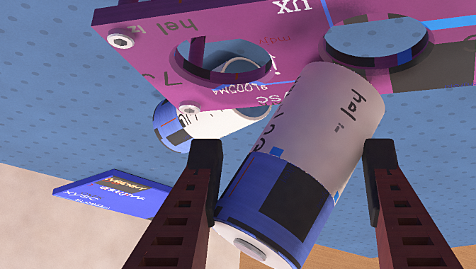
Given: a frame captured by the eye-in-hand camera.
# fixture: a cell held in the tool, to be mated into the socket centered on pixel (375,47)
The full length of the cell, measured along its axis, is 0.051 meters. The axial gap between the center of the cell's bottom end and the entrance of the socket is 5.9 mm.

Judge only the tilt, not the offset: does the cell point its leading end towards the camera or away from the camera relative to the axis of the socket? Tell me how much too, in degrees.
Away, 6°
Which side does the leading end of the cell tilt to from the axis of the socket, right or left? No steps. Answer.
Right
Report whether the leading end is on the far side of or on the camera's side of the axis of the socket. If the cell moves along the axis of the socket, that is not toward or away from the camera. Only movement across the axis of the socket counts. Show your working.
Leading end at (342, 92), socket at (375, 47)
Gap along the axis ≈ 5.9 mm
Pushed straight in, it lands at (342, 73)
Its miss has a component of 24.9 px away from the camera
Scale that way ≈ 1.88 px/mm
Offset = 24.9 / 1.88 = 13.2 mm
Answer: Far side
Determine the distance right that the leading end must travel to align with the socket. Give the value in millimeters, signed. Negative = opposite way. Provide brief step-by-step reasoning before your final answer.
Leading end at (342, 92), socket at (375, 47)
Gap along the axis ≈ 5.9 mm
Pushed straight in, it lands at (342, 73)
Its miss has a component of 33.5 px left
Scale that way ≈ 3.68 px/mm
Offset = 33.5 / 3.68 = 9.1 mm
Answer: +9.1
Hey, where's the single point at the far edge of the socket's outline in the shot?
(374, 73)
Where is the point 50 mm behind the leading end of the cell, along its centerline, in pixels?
(251, 247)
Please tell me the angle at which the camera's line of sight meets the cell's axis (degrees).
61°
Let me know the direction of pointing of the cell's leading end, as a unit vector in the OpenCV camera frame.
[0.48, -0.77, 0.41]
